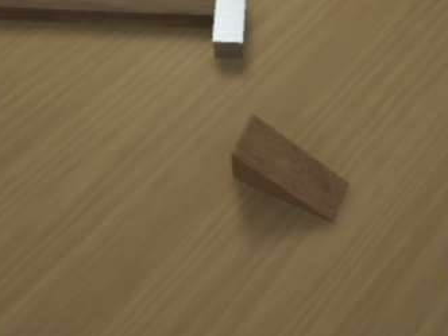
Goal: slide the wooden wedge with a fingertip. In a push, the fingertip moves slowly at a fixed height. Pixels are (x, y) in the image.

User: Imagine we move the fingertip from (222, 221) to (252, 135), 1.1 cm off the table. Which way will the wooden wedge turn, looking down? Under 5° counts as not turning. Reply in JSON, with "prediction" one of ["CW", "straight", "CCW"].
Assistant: {"prediction": "CW"}
